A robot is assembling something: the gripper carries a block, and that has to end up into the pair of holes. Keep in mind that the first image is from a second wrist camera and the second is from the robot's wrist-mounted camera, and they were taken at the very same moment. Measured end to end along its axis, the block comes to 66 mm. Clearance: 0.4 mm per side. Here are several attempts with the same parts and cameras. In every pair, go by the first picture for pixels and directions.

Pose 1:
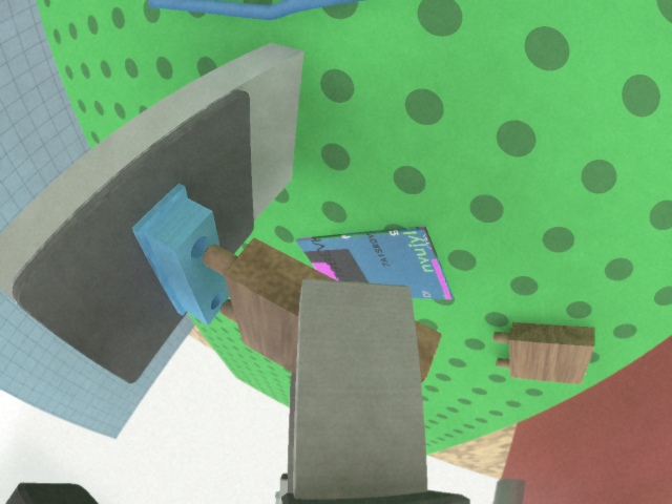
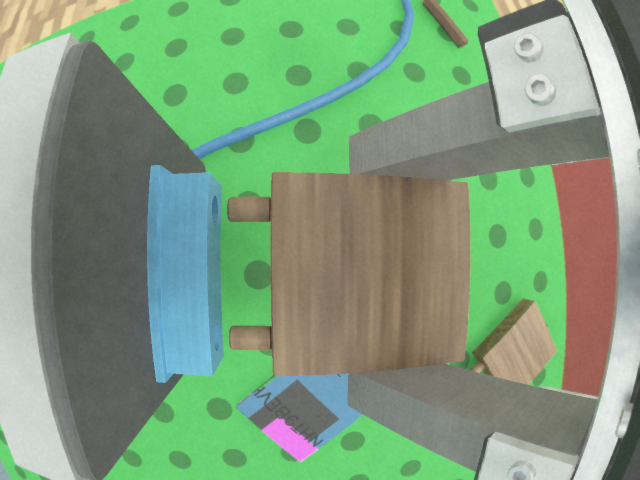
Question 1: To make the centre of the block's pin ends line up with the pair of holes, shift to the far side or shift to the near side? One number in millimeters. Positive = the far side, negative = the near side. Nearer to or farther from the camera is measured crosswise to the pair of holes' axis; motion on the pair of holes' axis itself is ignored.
0.0
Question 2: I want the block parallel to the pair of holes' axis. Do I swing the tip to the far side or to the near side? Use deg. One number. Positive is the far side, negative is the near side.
0
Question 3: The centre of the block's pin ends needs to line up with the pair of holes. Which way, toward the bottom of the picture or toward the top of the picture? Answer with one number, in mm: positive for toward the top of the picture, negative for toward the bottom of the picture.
0.0
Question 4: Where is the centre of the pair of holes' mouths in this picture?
(208, 277)

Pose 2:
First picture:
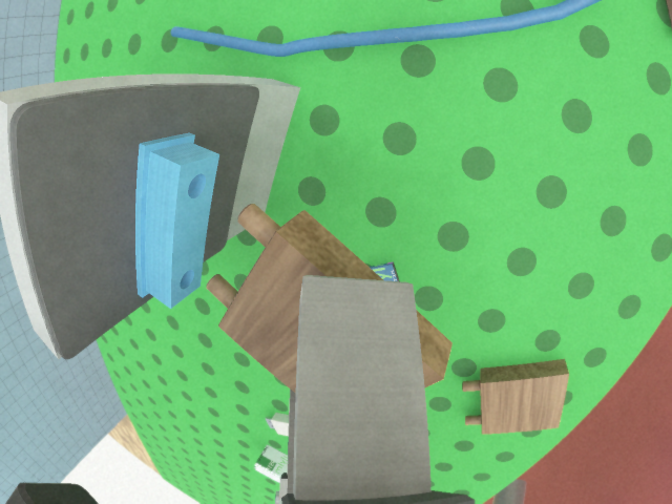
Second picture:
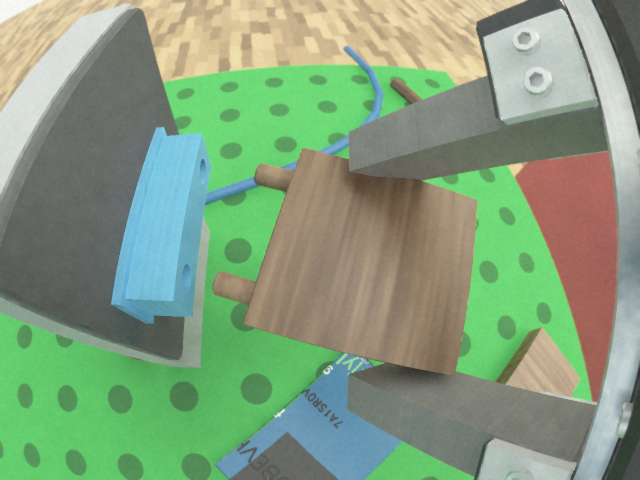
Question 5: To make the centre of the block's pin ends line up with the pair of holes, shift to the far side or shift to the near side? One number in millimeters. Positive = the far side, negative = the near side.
-2.2
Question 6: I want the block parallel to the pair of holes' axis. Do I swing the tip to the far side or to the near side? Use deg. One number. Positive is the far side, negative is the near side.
11
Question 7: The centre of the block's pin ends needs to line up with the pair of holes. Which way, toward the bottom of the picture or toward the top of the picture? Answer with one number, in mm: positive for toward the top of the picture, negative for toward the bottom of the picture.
-1.8
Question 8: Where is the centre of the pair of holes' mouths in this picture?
(190, 236)

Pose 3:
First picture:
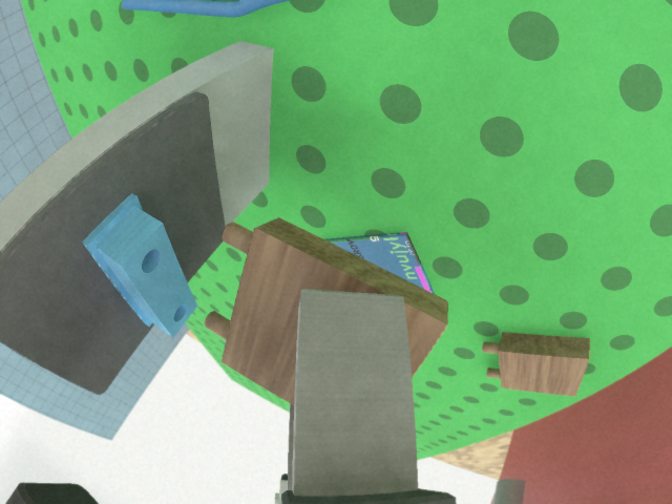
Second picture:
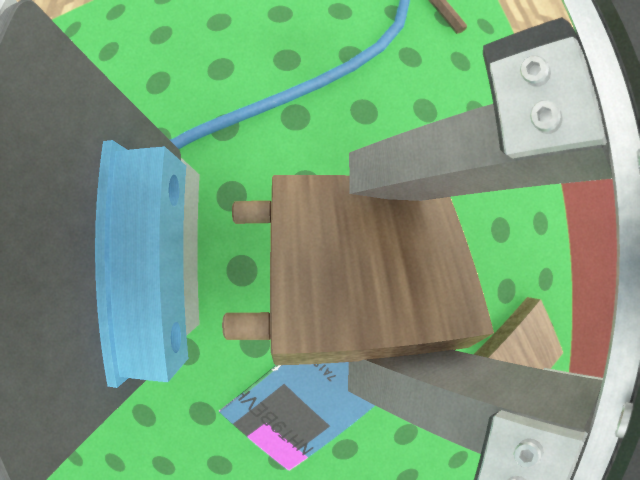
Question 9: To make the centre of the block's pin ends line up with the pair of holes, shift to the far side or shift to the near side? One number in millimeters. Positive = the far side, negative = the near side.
-4.1
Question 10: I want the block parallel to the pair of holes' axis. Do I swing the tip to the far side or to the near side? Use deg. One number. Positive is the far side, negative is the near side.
-1
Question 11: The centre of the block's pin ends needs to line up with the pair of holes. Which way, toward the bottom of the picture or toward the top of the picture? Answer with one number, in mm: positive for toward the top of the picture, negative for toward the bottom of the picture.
-12.0
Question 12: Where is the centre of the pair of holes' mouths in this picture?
(167, 290)

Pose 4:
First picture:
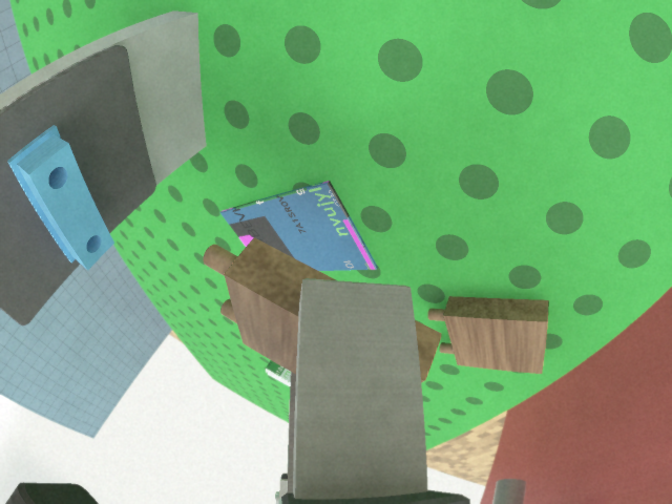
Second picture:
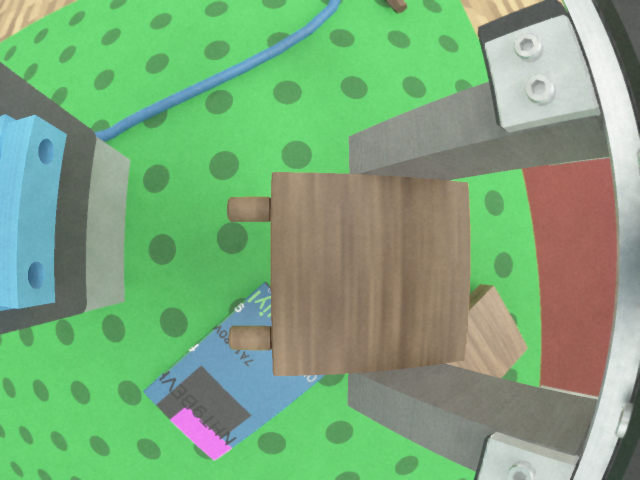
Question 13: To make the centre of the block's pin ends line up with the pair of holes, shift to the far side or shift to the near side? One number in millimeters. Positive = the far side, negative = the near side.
-20.0
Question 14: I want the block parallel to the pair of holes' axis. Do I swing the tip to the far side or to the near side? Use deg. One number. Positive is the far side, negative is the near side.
0
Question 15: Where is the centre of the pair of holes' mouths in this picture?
(76, 214)
